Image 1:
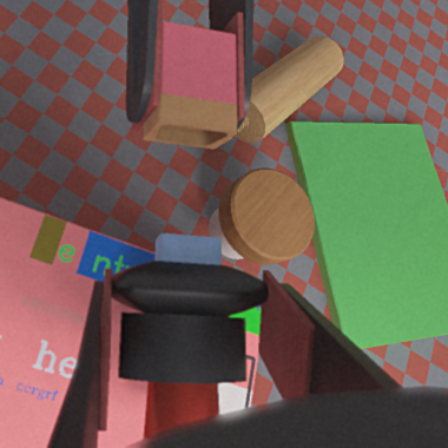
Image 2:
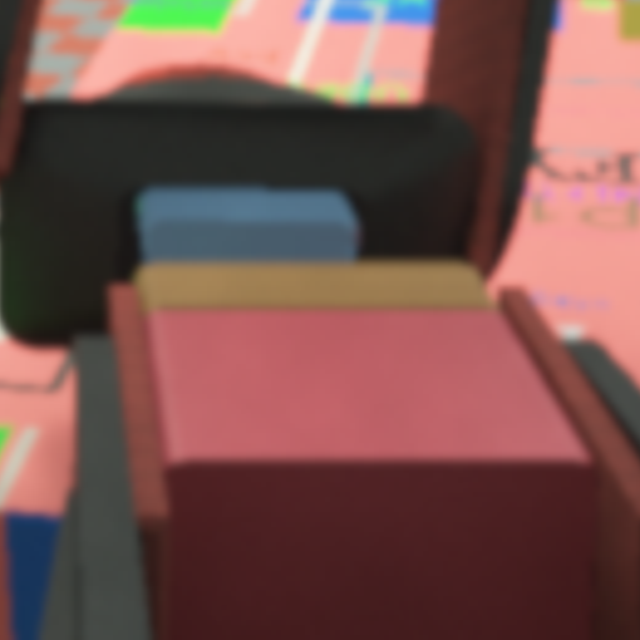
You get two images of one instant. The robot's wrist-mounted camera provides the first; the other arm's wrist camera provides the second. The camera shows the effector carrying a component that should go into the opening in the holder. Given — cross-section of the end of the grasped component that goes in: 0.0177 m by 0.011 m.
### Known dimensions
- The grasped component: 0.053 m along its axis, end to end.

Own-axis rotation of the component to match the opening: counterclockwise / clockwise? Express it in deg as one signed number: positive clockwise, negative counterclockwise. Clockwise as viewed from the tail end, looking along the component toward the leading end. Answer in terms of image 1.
1
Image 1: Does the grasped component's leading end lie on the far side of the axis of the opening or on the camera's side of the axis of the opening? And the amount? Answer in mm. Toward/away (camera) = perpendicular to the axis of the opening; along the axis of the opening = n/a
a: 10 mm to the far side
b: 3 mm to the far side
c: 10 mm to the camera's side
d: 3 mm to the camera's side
b
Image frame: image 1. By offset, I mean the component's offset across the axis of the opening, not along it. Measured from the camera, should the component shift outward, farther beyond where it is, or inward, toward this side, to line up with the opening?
Inward
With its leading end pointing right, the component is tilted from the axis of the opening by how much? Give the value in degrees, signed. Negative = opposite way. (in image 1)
0
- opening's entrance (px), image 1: [188, 136]
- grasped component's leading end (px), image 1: [185, 238]
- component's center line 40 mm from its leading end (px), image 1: [183, 393]
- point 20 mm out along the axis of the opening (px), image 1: [187, 204]
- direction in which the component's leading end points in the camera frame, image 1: [0.05, -0.96, 0.27]
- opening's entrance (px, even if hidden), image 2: [305, 381]
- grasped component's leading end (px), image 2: [249, 282]
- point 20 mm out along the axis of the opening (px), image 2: [272, 279]
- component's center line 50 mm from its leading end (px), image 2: [202, 117]
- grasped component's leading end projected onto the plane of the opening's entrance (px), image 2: [291, 428]
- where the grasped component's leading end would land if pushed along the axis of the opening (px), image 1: [187, 140]
